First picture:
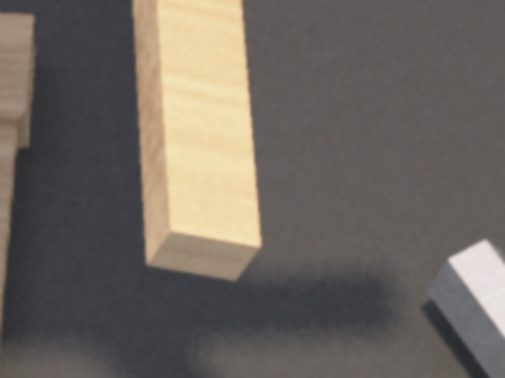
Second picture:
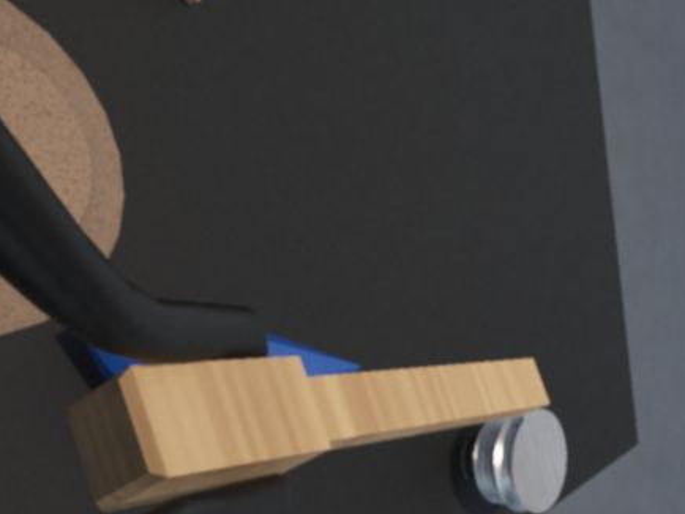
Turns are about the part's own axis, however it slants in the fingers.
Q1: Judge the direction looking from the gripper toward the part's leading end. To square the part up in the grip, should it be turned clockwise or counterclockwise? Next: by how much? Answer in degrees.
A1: clockwise, 15.2 deg
